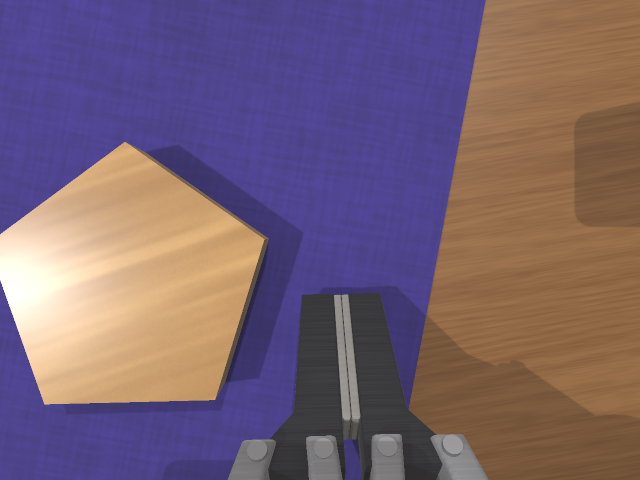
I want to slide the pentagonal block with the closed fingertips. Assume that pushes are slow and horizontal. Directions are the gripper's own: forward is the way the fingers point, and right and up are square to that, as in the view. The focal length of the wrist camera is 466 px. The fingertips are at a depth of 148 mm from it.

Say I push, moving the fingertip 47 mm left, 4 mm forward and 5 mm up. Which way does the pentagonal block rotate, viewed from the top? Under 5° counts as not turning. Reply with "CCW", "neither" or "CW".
neither

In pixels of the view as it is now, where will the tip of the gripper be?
(189, 288)

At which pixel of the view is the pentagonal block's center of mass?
(138, 283)

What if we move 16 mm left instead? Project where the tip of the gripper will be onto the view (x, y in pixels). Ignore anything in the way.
(289, 307)
